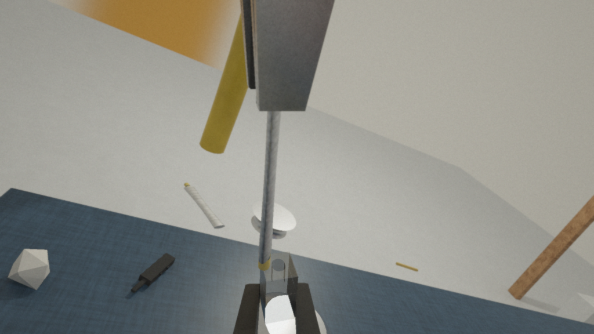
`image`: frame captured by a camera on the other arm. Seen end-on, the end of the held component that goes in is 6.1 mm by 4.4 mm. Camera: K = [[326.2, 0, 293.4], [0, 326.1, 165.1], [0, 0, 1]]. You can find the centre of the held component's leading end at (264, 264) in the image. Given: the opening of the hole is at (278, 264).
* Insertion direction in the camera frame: [-0.06, 0.89, 0.45]
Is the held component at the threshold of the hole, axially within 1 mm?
Yes
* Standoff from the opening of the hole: 0.7 mm
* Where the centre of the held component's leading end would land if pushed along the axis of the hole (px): (264, 266)
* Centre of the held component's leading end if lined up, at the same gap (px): (278, 263)
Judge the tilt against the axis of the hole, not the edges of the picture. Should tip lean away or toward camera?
toward
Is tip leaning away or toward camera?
away
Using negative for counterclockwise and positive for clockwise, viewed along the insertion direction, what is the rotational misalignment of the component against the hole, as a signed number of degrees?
+19°
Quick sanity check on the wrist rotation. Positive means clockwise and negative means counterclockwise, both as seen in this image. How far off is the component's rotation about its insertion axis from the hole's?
19°
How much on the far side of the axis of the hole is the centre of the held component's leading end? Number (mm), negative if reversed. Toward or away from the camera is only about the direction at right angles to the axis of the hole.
-0.8
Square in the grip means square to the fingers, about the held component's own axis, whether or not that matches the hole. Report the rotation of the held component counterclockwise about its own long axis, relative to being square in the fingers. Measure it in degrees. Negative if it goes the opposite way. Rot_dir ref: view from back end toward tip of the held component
-19
